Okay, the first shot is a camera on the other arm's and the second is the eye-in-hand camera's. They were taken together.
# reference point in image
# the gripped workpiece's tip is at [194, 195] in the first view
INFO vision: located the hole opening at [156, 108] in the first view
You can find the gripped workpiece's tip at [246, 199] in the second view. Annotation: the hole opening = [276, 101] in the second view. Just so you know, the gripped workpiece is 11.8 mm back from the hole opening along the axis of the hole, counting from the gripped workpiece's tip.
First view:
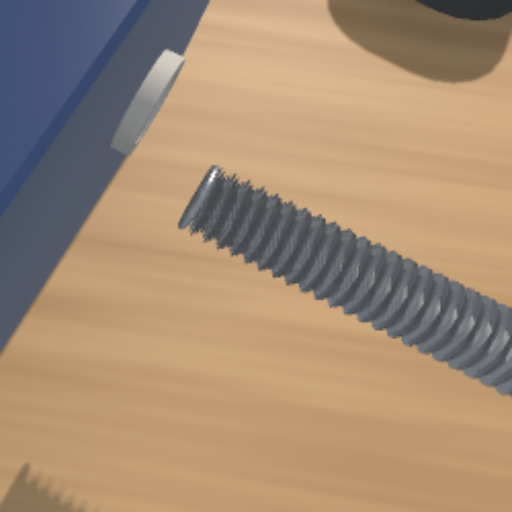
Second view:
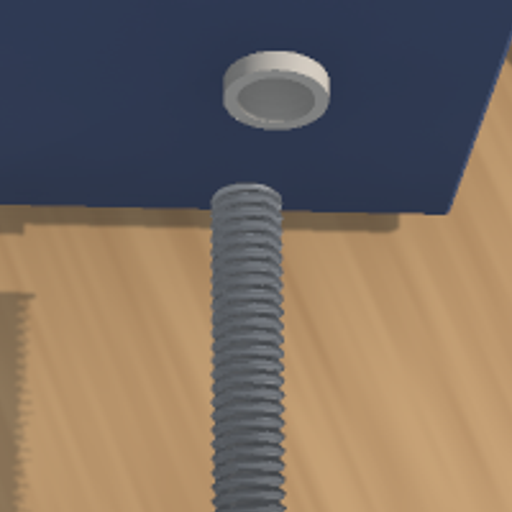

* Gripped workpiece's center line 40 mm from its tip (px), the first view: [446, 321]
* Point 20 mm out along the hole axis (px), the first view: [279, 171]
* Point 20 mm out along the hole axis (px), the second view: [273, 219]
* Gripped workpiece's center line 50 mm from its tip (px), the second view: [248, 496]
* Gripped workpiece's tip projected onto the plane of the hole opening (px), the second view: [248, 132]
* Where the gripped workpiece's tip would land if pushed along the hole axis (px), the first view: [128, 160]

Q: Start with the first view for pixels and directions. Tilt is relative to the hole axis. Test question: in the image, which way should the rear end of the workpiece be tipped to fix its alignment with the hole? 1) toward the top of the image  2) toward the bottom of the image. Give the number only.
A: 2

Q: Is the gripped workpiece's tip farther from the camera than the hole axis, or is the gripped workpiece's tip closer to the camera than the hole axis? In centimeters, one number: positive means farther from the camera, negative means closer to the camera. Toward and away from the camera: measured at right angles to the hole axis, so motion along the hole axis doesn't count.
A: 0.50
